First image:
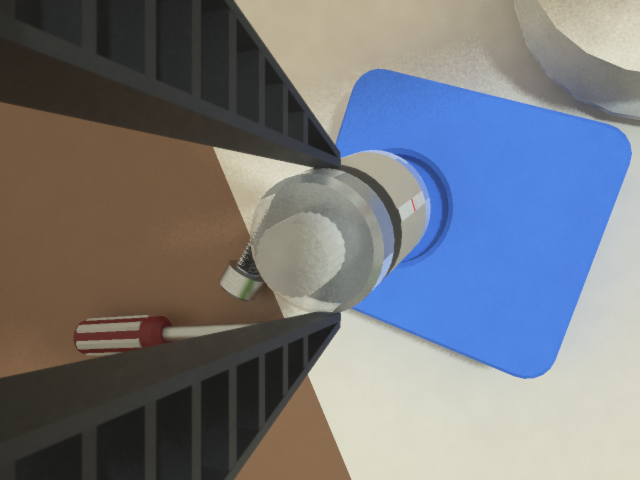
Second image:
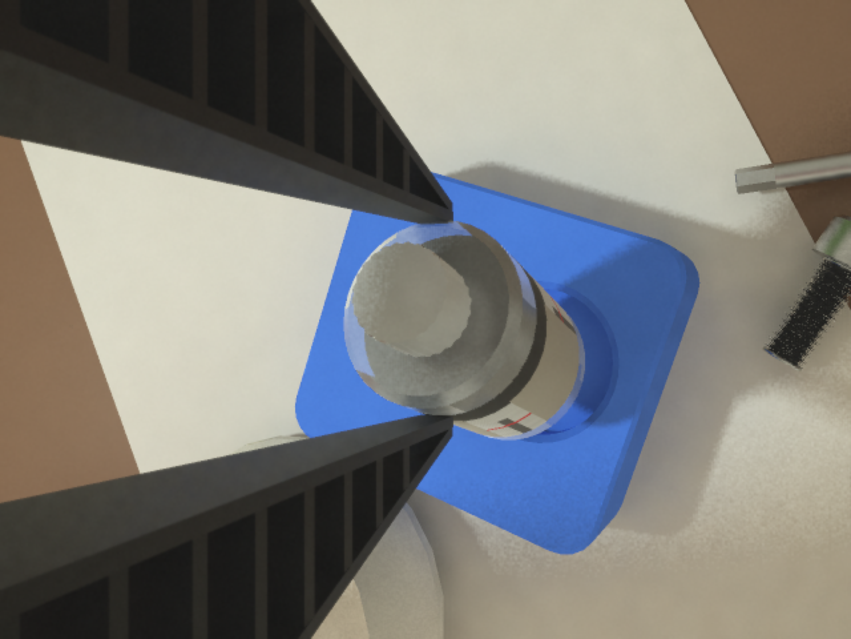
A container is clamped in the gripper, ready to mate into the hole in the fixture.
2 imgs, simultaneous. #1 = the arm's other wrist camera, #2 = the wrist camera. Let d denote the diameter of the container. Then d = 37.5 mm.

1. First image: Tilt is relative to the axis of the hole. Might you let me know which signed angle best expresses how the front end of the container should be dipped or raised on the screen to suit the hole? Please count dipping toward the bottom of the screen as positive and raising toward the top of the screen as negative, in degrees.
+14°
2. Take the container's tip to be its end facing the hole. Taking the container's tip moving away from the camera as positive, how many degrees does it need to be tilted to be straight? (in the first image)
-3°
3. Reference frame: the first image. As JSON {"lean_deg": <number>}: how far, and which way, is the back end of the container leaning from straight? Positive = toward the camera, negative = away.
{"lean_deg": 3}
